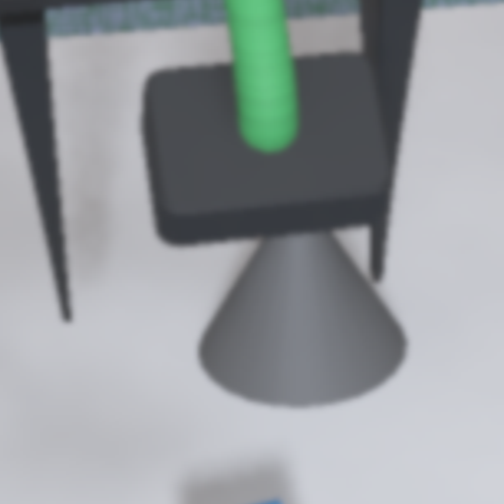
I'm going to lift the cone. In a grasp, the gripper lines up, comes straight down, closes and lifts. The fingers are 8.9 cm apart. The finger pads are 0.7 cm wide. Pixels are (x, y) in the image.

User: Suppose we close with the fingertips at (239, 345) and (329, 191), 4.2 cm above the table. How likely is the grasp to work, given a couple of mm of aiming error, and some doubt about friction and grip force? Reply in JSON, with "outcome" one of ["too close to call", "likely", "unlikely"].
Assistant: {"outcome": "too close to call"}
